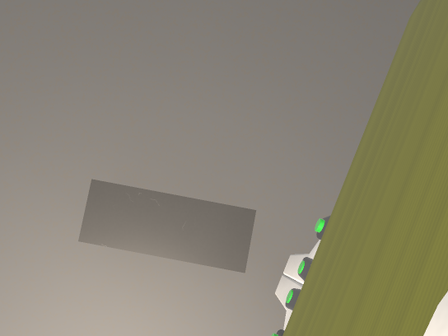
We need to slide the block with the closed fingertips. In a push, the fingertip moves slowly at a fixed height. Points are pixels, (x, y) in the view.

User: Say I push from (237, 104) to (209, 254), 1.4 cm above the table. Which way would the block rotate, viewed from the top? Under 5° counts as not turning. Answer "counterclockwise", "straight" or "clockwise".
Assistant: clockwise

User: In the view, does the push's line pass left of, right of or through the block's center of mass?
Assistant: Right of it

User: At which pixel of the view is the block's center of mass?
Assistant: (170, 226)

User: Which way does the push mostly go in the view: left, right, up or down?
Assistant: down
